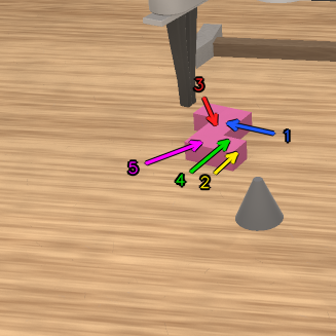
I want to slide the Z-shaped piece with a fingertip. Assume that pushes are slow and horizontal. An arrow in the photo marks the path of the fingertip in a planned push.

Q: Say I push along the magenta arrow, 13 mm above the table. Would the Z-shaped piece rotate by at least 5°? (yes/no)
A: no
